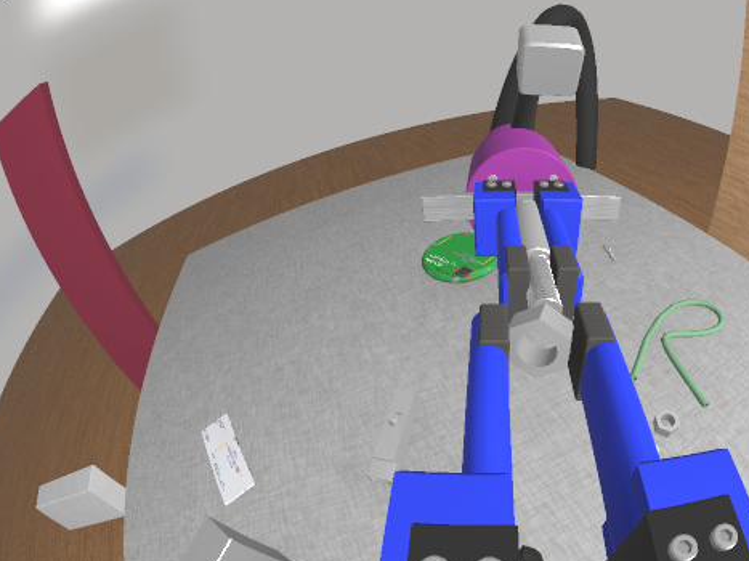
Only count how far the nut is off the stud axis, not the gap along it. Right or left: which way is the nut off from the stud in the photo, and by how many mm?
Left, 2 mm
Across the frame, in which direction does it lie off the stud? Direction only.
left
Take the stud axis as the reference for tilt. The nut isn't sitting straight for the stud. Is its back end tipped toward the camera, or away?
Toward
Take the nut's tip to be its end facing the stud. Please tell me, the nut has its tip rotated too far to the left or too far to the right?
Too far to the right.
